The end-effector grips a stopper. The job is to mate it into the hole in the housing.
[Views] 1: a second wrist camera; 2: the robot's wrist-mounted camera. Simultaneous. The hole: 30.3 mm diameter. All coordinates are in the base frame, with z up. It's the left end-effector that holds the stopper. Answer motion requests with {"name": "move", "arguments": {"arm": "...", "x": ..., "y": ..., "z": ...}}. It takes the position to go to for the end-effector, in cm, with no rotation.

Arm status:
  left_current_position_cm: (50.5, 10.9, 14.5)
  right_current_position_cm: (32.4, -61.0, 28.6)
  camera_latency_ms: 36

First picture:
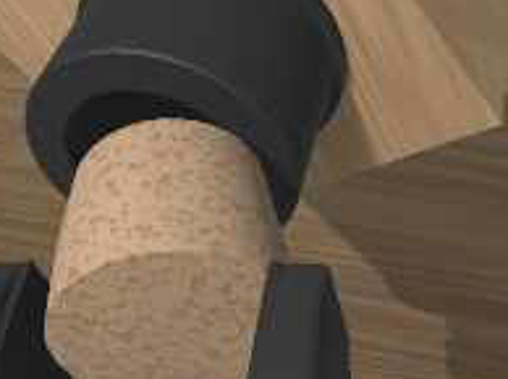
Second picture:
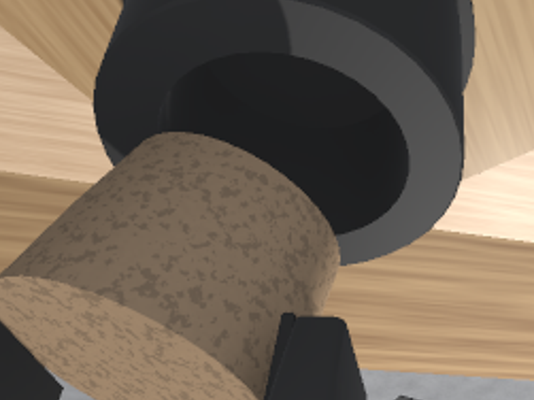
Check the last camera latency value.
36 ms
